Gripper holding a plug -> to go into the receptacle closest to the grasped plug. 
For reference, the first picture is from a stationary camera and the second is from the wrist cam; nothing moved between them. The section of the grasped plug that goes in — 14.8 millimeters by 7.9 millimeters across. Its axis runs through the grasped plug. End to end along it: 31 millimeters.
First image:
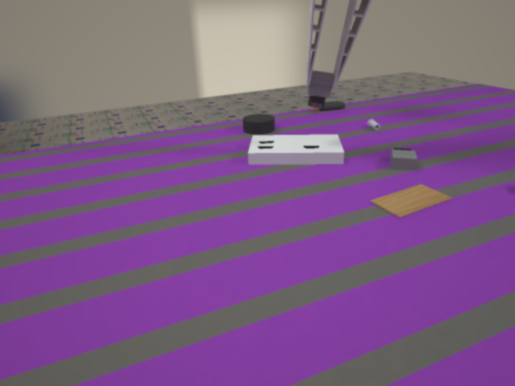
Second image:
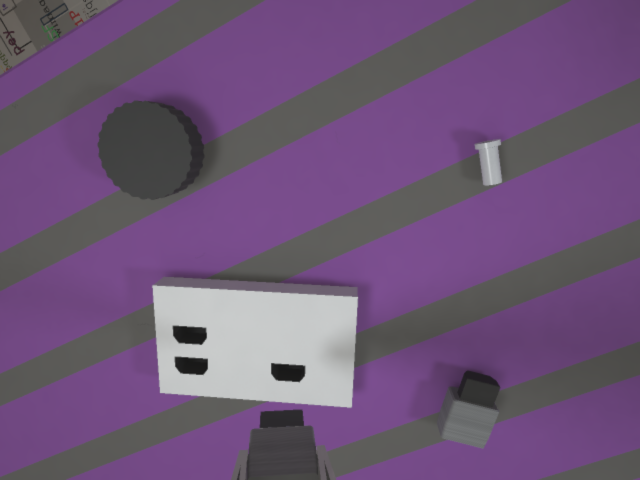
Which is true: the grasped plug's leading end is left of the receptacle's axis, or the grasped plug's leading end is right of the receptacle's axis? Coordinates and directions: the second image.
right
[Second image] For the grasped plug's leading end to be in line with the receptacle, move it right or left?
left
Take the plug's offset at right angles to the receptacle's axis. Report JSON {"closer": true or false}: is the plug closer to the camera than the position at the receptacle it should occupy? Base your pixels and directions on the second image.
{"closer": true}
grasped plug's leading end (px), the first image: [315, 106]
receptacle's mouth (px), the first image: [311, 147]
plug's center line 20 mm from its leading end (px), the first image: [320, 84]
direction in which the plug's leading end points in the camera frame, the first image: [-0.13, 0.88, 0.45]
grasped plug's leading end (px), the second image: [281, 419]
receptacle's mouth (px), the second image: [287, 372]
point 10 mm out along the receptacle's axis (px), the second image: [284, 385]
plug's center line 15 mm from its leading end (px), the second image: [282, 450]
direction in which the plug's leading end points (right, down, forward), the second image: [-0.08, -0.24, 0.97]
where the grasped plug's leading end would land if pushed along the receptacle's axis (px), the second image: [295, 363]
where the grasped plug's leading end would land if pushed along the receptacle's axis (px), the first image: [314, 145]
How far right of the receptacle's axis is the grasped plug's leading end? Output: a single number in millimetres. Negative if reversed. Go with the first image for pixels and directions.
3
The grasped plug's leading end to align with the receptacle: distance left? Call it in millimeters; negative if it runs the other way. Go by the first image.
3
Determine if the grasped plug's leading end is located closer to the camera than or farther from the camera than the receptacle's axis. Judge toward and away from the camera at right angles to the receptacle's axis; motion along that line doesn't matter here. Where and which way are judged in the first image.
farther
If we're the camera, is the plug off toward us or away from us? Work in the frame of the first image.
away from us
